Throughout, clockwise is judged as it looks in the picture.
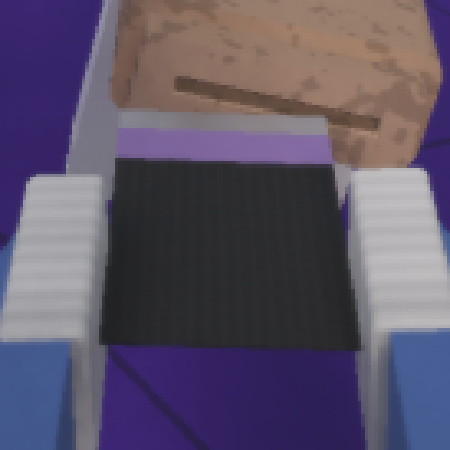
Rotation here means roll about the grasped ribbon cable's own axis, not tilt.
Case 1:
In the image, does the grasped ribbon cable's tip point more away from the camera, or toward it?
Away
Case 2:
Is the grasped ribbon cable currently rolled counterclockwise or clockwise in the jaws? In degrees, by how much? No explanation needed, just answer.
Clockwise, 4°
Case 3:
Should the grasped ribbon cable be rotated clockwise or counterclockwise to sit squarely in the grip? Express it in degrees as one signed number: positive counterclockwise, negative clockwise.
4
